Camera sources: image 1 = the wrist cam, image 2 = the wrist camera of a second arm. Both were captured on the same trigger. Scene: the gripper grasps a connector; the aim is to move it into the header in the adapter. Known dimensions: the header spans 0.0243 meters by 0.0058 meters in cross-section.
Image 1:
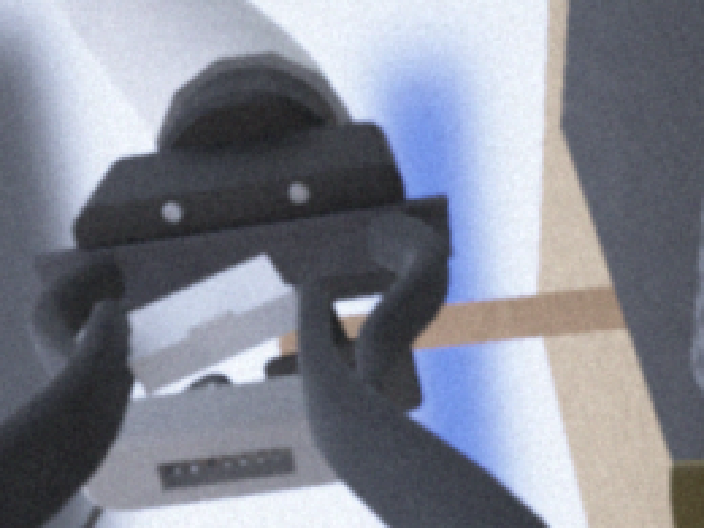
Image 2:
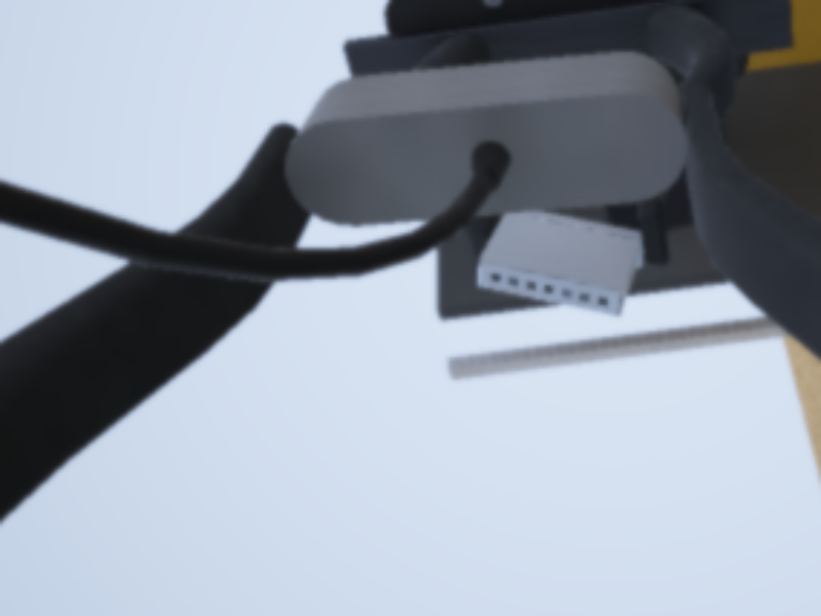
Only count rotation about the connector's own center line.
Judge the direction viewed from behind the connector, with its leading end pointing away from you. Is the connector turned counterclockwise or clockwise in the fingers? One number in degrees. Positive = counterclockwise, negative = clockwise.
13.1
